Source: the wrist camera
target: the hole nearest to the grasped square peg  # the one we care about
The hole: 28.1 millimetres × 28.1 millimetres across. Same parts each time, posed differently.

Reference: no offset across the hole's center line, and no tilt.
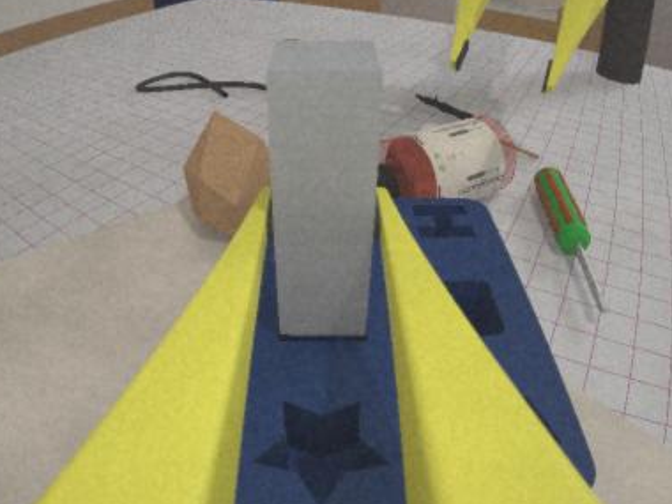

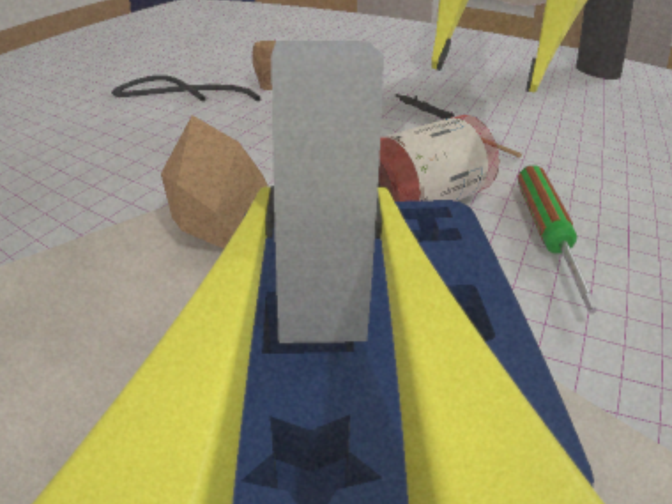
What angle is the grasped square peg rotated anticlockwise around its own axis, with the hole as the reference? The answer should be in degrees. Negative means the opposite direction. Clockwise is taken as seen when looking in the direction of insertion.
0
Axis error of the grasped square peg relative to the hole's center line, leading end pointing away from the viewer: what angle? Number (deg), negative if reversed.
-8
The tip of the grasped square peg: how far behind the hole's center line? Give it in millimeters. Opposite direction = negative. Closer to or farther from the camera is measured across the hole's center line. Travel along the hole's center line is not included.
0.0
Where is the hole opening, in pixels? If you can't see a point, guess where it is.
[307, 320]
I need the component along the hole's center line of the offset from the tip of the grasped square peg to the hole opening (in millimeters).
2.1 mm

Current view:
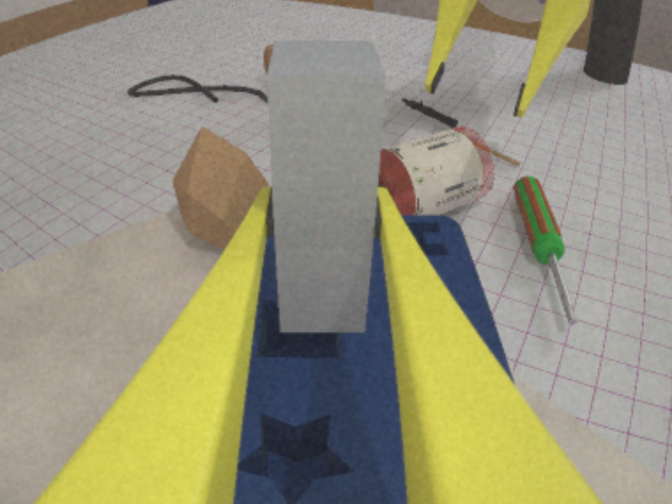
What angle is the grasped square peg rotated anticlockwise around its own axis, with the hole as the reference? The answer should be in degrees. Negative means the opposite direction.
+1
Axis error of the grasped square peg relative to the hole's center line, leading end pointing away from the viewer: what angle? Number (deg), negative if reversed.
+1
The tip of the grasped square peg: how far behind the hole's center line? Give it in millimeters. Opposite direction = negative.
-4.6
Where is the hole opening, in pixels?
[299, 327]
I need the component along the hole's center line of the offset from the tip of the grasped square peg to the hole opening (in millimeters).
17.6 mm

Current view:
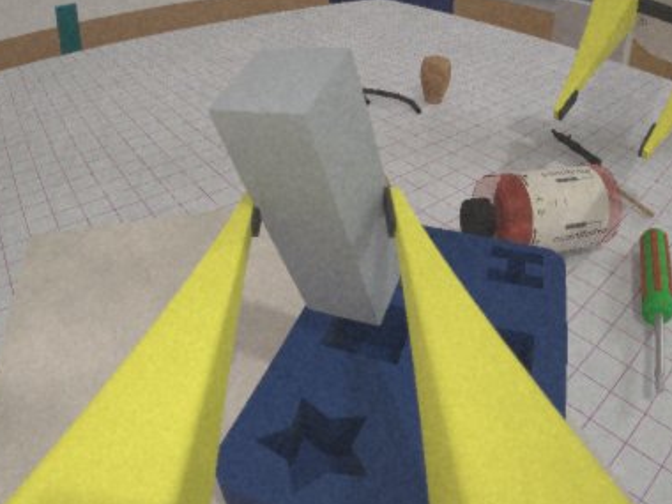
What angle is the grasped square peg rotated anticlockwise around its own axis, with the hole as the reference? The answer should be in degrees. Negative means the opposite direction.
-6
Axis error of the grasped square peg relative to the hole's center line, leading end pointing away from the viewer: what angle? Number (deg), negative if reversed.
+14
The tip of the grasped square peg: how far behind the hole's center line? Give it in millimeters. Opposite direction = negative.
+2.0
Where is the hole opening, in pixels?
[369, 327]
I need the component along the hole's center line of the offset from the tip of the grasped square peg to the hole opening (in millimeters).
18.3 mm

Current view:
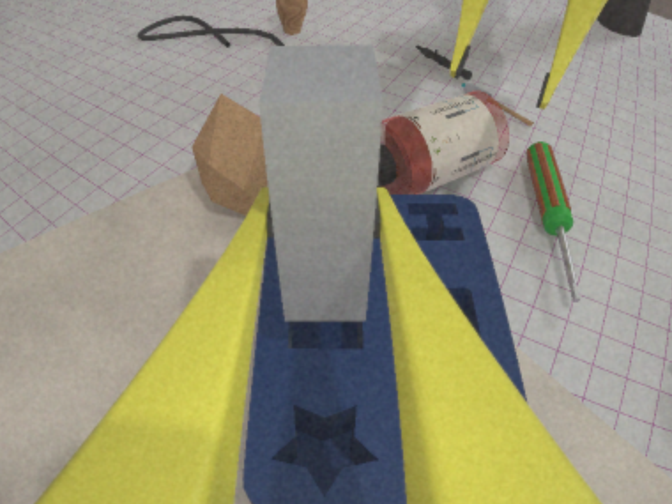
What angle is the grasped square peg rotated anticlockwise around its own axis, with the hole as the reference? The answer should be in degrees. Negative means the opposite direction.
0
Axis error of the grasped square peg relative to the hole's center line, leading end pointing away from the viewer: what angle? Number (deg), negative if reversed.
0
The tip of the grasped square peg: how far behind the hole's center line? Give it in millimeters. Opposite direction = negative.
-4.8
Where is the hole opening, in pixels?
[325, 317]
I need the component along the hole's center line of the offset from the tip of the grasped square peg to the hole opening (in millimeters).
25.7 mm

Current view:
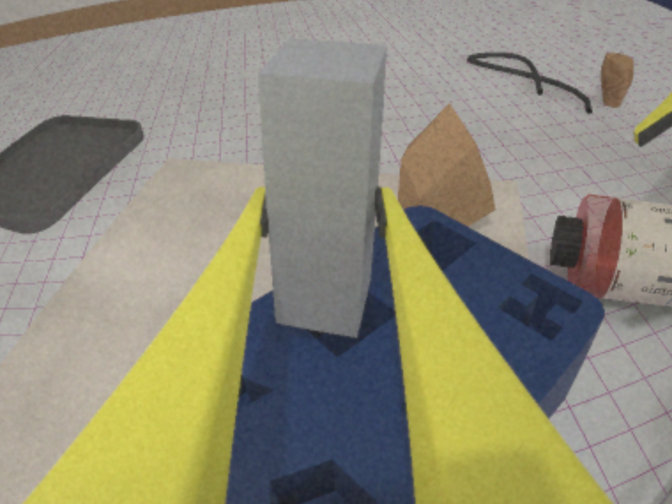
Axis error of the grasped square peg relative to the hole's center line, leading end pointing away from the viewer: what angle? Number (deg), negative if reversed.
0
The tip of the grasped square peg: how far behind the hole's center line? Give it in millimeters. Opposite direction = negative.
-3.5
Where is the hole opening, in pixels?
[341, 312]
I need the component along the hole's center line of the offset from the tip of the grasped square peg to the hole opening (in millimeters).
10.5 mm

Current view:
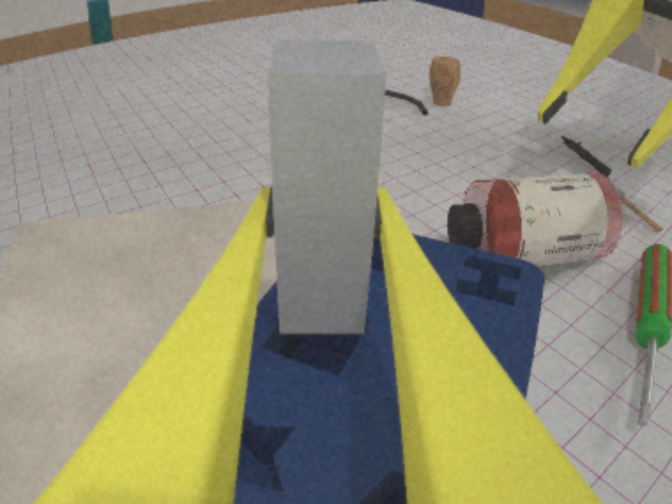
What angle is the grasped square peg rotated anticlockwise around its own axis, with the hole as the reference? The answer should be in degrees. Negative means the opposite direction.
+26
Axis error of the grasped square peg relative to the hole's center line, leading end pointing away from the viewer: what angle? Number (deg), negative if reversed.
+2
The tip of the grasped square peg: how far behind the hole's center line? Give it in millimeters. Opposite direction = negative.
+2.9
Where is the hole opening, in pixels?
[317, 334]
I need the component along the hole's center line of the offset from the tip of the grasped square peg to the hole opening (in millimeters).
11.8 mm

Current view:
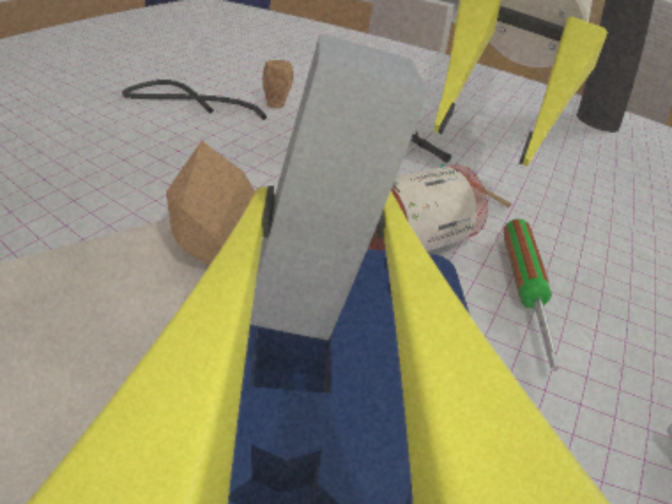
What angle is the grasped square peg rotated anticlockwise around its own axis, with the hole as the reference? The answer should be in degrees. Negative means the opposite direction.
0
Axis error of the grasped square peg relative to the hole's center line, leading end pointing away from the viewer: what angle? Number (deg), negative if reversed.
-1
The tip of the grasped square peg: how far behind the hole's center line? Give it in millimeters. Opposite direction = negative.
+1.9
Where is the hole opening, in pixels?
[292, 359]
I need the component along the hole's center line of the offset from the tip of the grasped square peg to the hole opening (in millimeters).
26.6 mm
